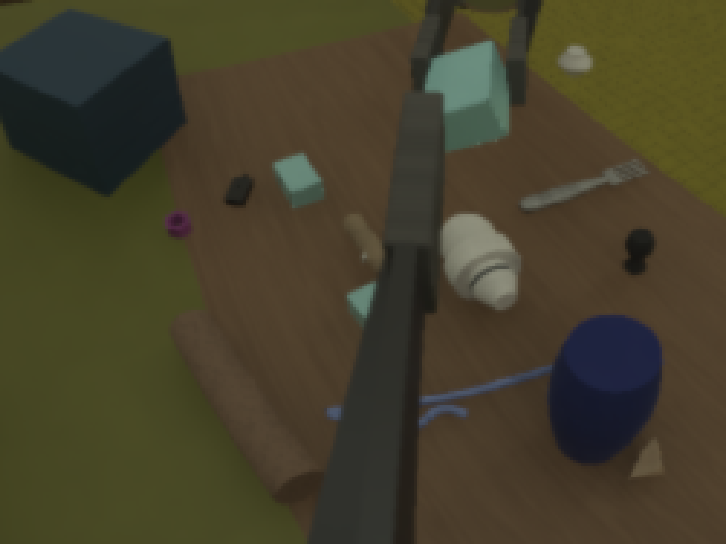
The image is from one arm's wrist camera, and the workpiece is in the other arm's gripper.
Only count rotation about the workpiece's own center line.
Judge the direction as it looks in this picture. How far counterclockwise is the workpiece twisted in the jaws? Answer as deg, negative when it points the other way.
20

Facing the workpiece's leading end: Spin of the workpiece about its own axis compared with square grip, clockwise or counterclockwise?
Counterclockwise

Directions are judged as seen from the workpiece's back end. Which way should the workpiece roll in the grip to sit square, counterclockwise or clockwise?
Counterclockwise
